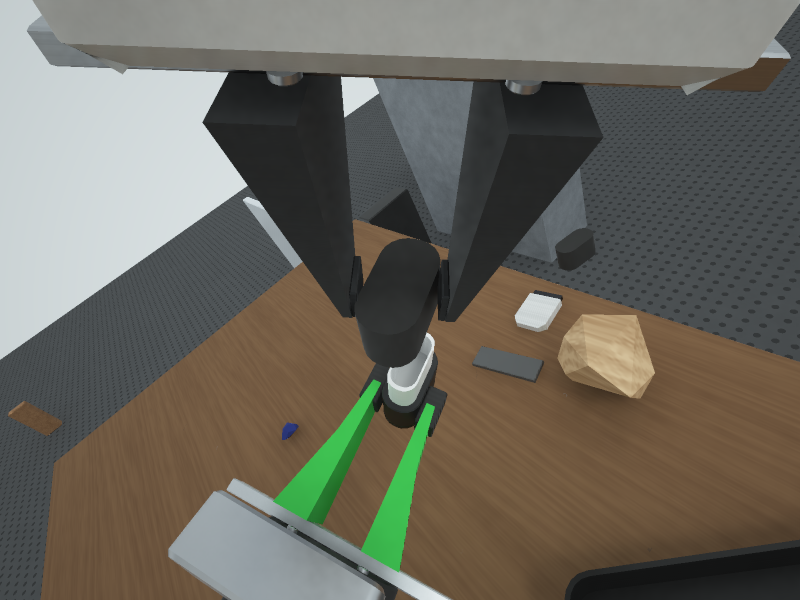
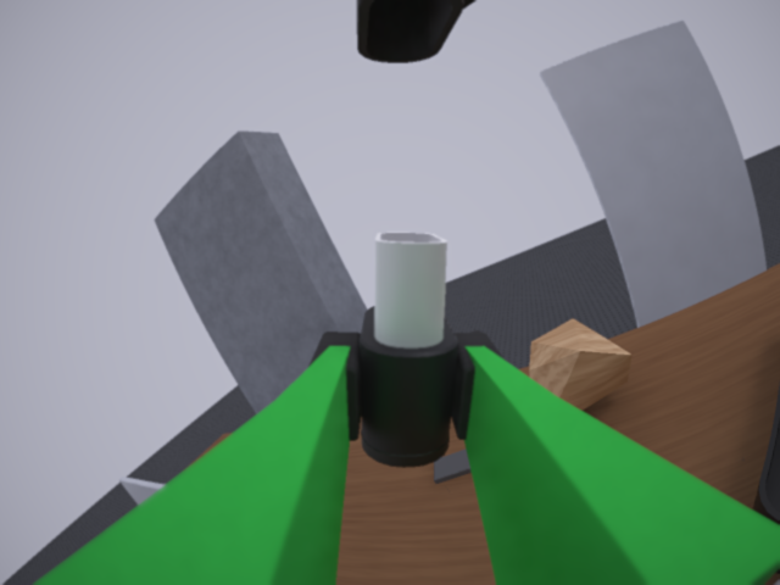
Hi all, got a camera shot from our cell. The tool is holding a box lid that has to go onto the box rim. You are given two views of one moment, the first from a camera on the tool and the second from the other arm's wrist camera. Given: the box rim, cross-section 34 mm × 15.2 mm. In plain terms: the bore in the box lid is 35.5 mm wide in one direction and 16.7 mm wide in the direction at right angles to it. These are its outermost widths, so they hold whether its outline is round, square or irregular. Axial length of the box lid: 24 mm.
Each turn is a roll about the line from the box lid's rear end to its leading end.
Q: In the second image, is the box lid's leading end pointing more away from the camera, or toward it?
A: Toward
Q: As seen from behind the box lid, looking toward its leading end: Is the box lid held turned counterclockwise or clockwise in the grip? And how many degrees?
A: Clockwise, 18 deg
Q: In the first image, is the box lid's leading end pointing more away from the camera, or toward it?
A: Away
